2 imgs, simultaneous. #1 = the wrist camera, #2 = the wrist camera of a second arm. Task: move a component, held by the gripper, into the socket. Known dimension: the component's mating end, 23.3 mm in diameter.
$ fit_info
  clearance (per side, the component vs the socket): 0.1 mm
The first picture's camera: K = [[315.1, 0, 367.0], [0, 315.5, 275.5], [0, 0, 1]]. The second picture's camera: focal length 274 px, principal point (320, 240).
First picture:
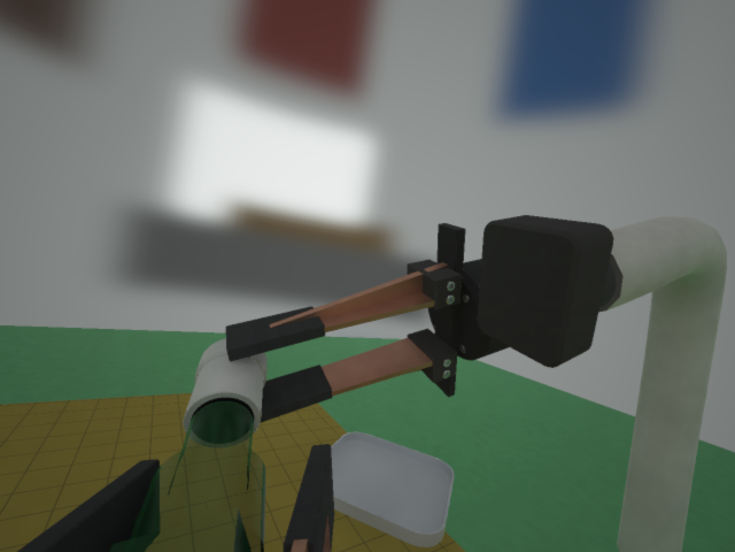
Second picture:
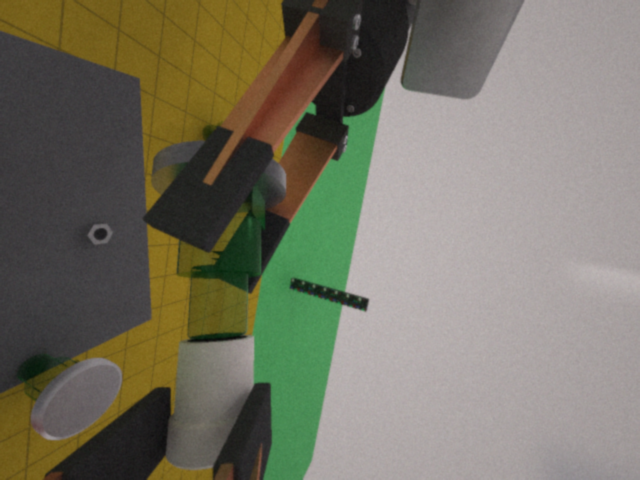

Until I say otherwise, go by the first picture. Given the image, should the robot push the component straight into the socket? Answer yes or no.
Yes. It's lined up and straight, so guide it straight in.
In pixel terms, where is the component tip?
(222, 423)
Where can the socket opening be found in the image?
(223, 421)
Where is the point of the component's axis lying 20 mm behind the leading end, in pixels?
(213, 468)
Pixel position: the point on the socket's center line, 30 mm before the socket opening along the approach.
(208, 493)
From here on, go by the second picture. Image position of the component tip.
(218, 335)
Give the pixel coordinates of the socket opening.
(218, 338)
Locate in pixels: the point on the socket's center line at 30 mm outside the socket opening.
(221, 266)
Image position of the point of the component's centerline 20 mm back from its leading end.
(220, 286)
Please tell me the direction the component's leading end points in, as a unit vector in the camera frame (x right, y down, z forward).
[0.04, 0.97, -0.23]
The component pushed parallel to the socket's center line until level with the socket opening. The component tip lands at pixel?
(218, 338)
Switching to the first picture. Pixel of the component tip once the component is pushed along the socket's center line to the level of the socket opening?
(223, 421)
